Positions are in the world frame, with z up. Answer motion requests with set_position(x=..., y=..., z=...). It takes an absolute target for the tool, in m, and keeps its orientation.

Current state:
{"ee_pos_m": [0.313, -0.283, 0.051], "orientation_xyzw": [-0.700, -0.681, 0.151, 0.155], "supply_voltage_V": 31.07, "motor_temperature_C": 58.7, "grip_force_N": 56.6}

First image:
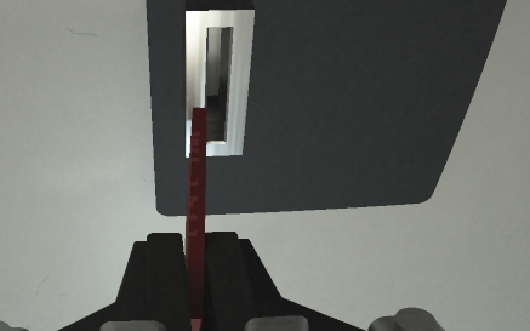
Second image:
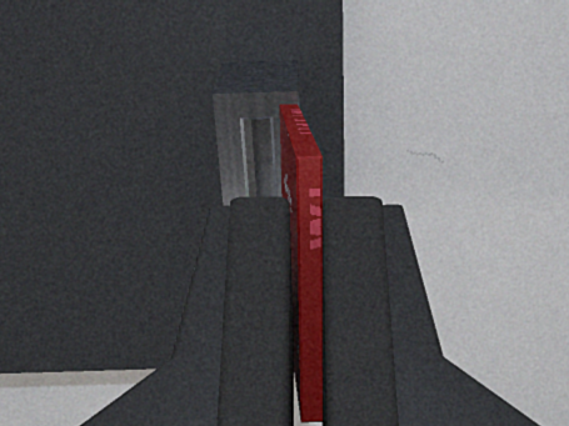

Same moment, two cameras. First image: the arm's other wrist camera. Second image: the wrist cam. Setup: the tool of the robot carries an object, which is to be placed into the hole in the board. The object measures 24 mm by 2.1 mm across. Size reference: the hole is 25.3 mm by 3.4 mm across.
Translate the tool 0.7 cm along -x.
set_position(x=0.306, y=-0.283, z=0.051)
